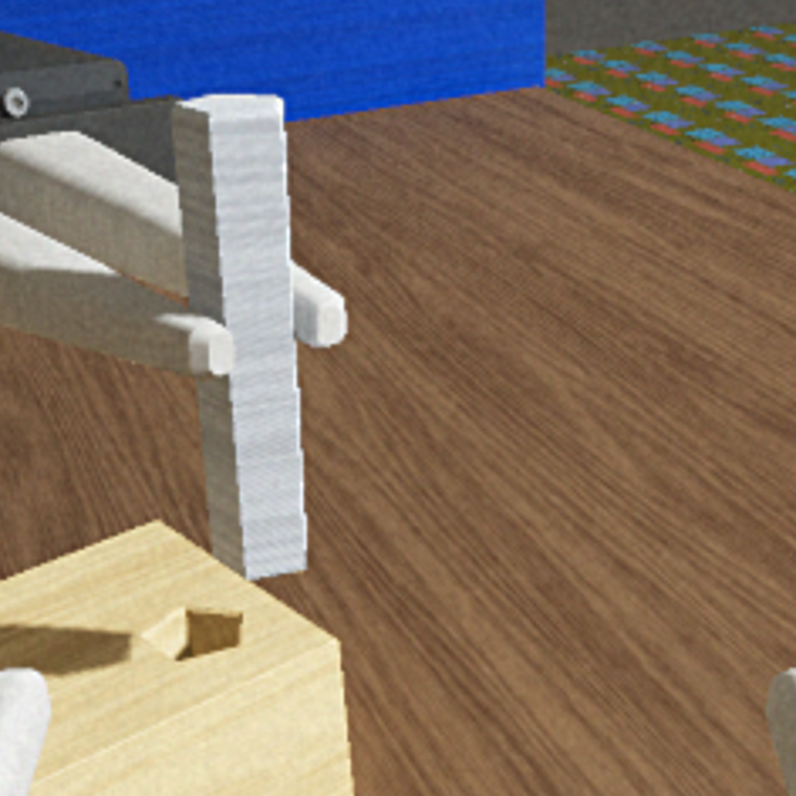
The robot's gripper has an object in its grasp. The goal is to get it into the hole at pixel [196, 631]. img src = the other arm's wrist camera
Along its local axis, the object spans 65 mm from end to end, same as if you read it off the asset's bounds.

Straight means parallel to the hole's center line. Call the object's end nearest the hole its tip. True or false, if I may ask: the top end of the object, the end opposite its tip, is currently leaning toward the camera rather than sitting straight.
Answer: False

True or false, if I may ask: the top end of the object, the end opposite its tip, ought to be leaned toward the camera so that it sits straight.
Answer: True

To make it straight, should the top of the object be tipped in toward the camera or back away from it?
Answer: It should be tipped 1.7 degrees in toward the camera.

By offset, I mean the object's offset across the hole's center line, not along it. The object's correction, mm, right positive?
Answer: -12.3 mm

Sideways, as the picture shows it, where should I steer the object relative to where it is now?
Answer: Further left

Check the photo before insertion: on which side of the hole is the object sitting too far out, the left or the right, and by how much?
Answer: The right, 12.3 mm

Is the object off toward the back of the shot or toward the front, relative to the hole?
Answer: Toward the front

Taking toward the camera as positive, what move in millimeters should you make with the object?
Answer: -11.2 mm

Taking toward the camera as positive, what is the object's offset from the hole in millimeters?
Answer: 11.2 mm

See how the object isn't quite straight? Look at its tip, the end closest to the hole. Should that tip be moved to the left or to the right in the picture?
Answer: Right

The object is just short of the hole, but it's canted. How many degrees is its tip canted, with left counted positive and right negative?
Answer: +2.9°
